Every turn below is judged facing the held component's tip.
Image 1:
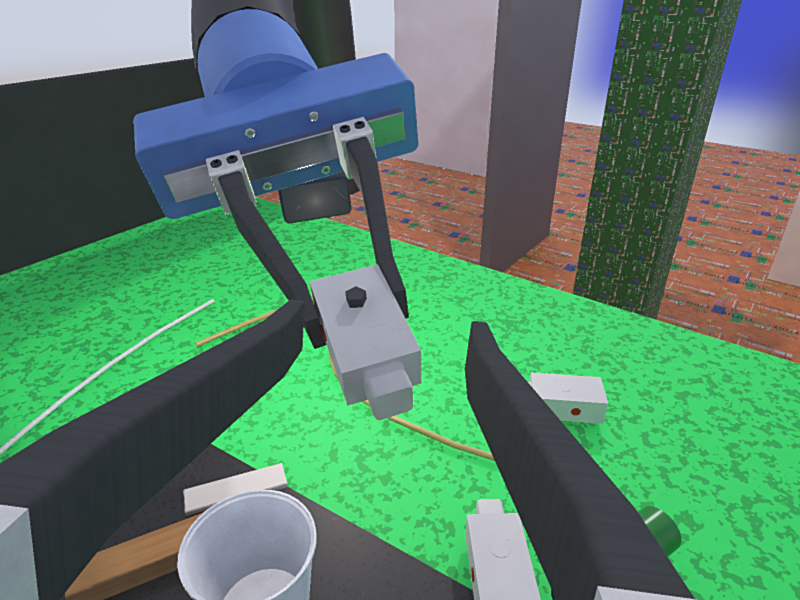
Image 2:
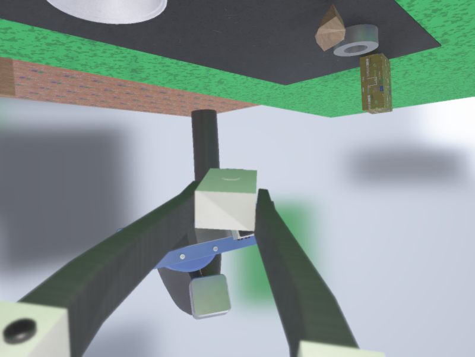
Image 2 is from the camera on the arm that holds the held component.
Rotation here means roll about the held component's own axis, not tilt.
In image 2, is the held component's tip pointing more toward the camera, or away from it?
Away

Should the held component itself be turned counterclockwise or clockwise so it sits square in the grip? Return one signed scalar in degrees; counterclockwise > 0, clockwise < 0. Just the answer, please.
4
